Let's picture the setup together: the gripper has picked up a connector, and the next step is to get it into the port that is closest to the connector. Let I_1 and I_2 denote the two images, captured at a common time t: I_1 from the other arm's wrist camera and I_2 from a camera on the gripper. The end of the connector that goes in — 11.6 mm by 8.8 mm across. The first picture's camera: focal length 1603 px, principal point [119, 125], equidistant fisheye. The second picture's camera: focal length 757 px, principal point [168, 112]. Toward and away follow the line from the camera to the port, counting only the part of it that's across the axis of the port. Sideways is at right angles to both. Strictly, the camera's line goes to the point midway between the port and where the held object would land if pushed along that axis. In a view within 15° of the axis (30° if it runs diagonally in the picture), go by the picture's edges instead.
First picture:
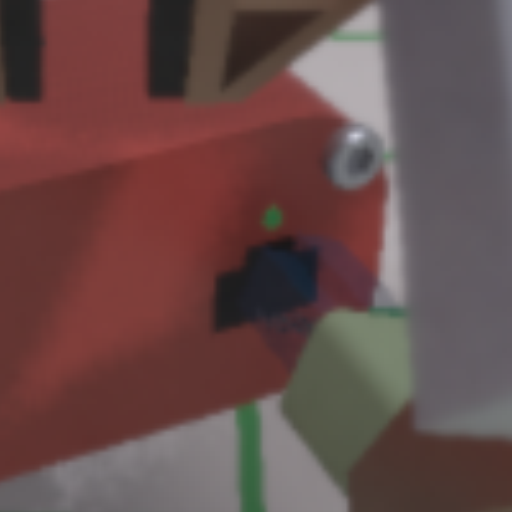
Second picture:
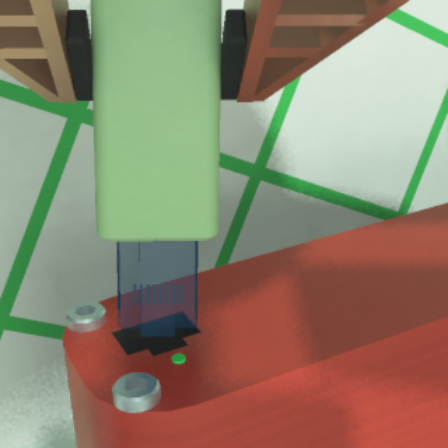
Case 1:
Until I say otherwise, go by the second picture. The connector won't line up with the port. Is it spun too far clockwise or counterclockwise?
It's spun 22° too far clockwise.
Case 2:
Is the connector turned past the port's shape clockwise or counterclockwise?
clockwise
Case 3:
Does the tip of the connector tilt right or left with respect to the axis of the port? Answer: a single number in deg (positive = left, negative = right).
5
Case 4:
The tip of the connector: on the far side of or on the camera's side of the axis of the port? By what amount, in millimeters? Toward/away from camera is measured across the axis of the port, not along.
camera's side, 3.3 mm
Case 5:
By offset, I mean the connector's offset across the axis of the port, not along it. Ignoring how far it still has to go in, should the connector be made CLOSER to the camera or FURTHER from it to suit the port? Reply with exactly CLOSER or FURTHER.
FURTHER
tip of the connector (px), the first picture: [296, 283]
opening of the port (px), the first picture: [266, 289]
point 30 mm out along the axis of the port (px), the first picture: [437, 464]
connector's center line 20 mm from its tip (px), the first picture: [397, 399]
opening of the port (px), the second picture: [156, 332]
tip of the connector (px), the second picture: [157, 318]
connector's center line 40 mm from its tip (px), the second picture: [156, 57]
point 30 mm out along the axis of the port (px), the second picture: [138, 150]
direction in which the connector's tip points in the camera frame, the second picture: [0.00, 0.97, 0.25]
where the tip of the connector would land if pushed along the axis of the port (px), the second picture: [160, 343]
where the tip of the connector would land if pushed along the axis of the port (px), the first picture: [274, 261]
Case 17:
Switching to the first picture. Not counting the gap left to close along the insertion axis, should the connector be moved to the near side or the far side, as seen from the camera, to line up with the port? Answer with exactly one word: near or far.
far
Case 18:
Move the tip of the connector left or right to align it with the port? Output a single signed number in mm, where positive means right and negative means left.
-2.5
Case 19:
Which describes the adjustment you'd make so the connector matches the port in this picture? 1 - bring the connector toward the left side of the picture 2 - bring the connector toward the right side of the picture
1
